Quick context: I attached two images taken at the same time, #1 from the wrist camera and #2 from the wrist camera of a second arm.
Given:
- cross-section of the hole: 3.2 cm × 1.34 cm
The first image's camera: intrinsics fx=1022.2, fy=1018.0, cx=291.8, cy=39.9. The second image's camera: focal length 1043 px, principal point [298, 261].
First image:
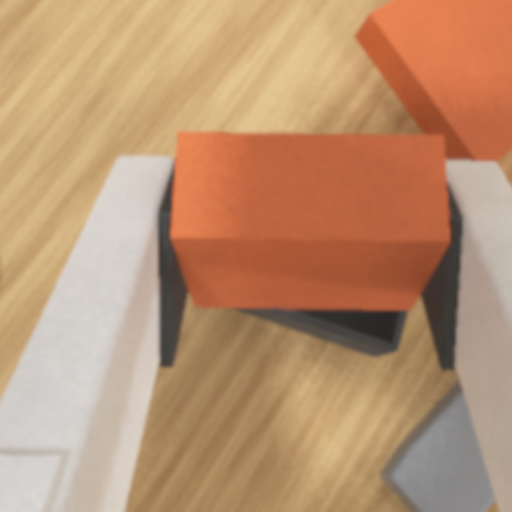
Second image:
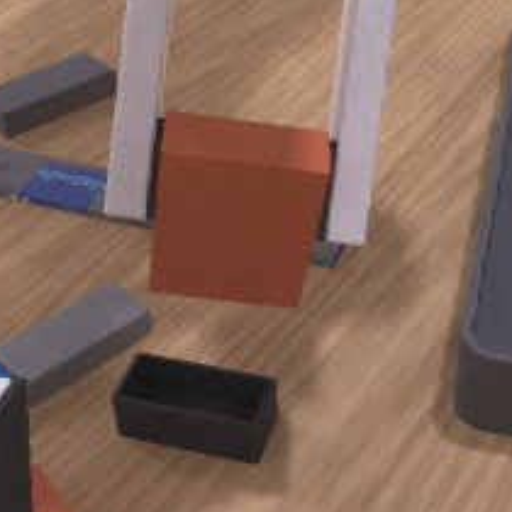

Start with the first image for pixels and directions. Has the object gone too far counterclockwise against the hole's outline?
Yes
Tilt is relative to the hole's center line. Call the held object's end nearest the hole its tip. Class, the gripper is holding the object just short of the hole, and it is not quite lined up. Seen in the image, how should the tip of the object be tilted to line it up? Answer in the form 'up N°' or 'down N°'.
up 5°
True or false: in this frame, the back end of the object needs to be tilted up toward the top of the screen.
False
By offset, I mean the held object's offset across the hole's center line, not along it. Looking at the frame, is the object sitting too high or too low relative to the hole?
Too low
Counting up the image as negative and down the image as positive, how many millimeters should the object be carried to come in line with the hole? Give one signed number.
-2.5 mm
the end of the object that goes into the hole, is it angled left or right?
right
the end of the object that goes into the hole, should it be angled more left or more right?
left
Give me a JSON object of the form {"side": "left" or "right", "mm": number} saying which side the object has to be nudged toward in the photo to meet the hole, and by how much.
{"side": "right", "mm": 8.7}
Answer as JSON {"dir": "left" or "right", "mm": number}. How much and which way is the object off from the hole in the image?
{"dir": "left", "mm": 8.7}
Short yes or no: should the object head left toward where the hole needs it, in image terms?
No
